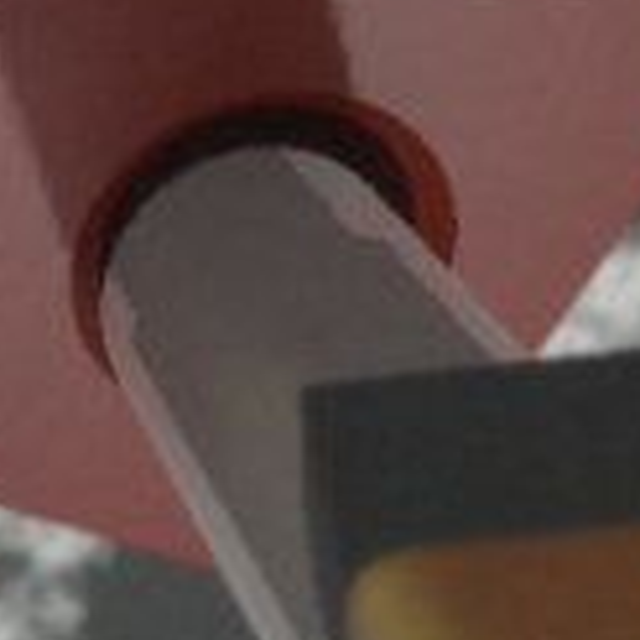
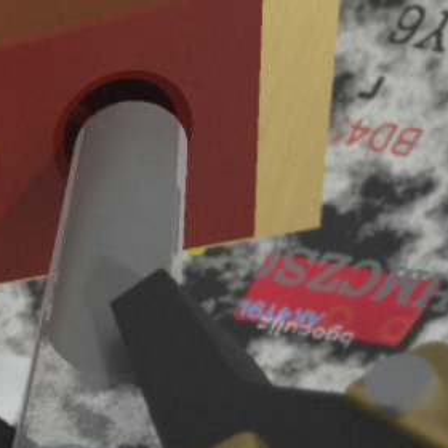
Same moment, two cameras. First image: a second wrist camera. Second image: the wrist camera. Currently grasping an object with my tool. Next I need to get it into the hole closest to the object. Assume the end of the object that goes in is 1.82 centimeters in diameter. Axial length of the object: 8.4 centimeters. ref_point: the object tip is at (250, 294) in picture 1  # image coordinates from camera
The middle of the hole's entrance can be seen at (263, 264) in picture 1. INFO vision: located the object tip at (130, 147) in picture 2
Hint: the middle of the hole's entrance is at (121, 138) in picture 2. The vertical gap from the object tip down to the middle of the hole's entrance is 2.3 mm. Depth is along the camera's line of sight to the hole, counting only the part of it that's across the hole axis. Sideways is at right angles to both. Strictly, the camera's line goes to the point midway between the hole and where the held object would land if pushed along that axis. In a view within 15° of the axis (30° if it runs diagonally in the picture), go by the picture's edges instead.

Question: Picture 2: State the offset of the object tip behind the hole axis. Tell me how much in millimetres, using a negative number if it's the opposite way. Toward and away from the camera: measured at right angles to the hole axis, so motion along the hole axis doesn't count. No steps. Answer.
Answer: 1.1
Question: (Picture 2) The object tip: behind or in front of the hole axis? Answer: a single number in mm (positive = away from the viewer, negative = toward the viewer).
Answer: 1.1
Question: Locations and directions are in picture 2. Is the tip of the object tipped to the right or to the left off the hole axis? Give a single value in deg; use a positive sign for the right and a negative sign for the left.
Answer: 15
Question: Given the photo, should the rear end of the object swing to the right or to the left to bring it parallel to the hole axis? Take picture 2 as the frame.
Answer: right
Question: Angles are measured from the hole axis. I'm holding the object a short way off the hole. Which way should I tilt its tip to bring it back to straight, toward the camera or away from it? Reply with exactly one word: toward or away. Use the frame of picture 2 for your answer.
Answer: away
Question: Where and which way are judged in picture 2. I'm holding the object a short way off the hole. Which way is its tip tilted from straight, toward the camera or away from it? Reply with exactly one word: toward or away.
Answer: toward
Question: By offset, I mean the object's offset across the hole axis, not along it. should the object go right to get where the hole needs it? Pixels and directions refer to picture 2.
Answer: no
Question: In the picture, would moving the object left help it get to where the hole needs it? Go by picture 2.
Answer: Yes
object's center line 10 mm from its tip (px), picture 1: (293, 353)
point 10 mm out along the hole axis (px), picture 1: (301, 362)
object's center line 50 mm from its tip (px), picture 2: (103, 354)
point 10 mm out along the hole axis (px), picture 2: (131, 163)
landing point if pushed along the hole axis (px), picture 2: (127, 142)
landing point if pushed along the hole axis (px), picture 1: (242, 272)
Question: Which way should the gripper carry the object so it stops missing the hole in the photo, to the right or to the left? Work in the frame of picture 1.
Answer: It should carry it to the right.
